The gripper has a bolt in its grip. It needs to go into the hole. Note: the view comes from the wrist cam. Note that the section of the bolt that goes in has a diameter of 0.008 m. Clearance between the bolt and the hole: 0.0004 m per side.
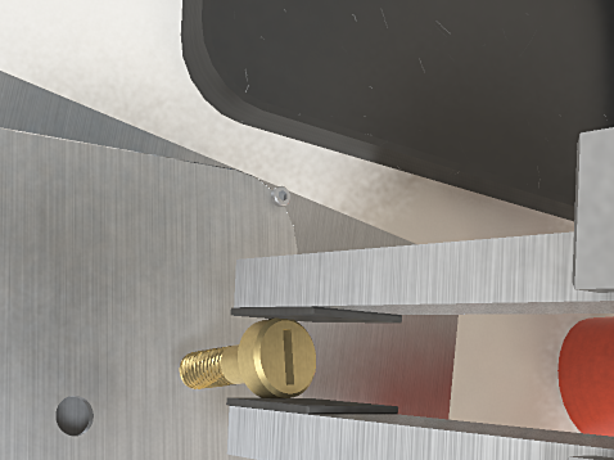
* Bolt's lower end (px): (193, 370)
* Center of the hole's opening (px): (74, 415)
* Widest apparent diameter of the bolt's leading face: 37 px
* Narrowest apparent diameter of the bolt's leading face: 30 px
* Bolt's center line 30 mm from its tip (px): (286, 357)
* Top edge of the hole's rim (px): (71, 395)
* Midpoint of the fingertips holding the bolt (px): (273, 358)

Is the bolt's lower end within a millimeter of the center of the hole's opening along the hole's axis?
No
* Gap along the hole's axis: 19.2 mm
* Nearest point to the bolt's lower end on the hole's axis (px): (113, 410)
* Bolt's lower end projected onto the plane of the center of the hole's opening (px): (151, 379)

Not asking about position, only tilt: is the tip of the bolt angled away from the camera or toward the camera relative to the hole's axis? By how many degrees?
Toward, 4°

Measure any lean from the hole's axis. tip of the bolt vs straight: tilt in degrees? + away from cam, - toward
-4°

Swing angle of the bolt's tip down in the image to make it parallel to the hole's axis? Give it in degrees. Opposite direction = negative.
1

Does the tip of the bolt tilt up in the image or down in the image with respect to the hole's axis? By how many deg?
Up, 1°

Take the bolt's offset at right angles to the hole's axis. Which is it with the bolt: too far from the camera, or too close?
Too far from the camera, 19.7 mm.
